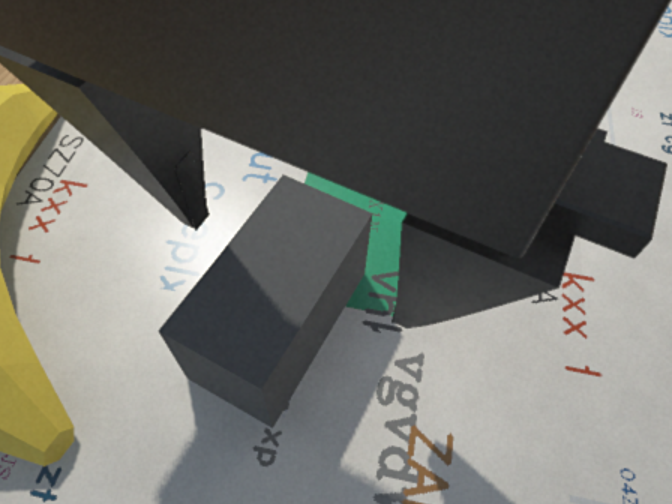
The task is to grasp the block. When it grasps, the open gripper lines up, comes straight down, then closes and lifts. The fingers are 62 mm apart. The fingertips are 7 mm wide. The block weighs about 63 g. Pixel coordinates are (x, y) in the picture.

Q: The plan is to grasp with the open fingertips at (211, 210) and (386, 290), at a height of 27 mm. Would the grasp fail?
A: No.
